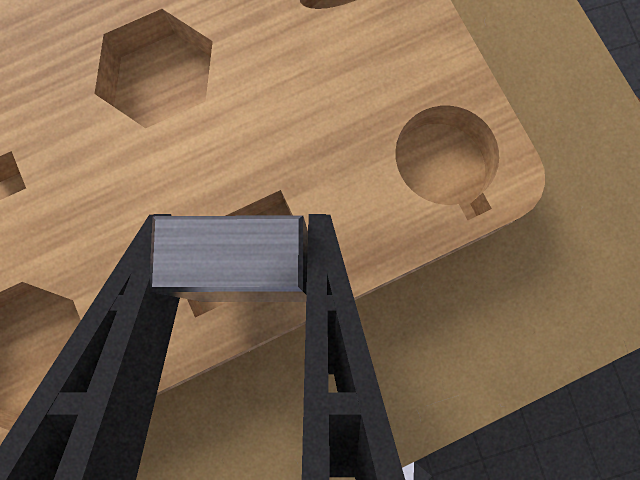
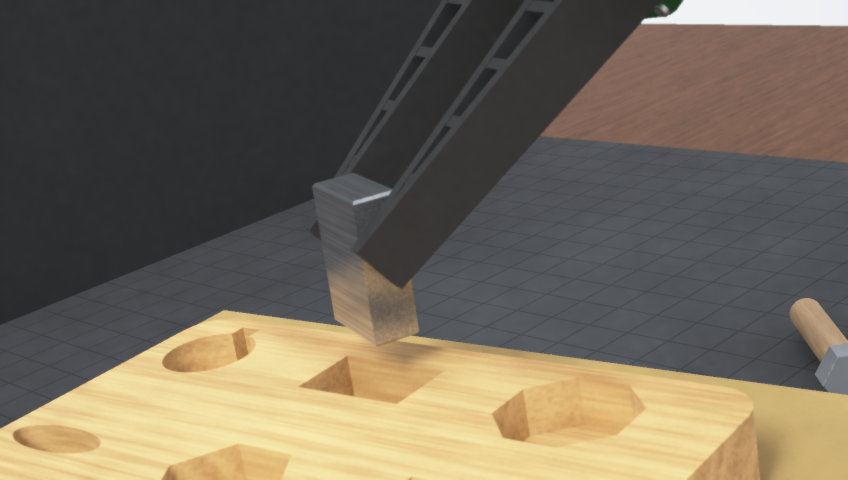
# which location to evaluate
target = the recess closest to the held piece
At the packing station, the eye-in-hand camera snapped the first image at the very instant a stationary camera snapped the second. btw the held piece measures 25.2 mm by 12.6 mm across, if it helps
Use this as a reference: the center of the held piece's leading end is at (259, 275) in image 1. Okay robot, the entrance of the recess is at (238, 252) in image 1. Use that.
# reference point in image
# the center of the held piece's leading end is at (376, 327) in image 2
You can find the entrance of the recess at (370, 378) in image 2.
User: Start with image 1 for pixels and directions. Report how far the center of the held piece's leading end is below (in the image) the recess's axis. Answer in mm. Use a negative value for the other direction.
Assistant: 6.8

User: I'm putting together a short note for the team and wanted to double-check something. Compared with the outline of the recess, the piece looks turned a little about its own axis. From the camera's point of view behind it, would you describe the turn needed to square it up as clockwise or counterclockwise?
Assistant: Counterclockwise

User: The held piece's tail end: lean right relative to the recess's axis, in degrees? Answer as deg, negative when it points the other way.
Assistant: -0.9

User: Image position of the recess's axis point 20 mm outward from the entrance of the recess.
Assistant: (223, 239)

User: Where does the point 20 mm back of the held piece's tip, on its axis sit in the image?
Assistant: (245, 265)

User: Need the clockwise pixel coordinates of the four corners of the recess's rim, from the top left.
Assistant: (163, 244), (280, 189), (314, 260), (195, 317)

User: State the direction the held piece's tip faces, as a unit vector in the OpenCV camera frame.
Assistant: [0.03, 0.16, 0.99]

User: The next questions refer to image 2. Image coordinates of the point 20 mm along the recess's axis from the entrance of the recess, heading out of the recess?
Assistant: (358, 307)

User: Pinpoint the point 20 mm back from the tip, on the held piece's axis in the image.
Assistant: (364, 256)

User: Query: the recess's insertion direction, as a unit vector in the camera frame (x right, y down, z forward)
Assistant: [0.15, 0.94, 0.31]

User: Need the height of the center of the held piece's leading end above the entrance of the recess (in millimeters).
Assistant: 10.3 mm

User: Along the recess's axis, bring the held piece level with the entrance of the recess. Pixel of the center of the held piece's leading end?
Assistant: (382, 363)

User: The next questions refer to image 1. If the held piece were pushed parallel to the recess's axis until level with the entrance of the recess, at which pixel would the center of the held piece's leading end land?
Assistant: (264, 279)
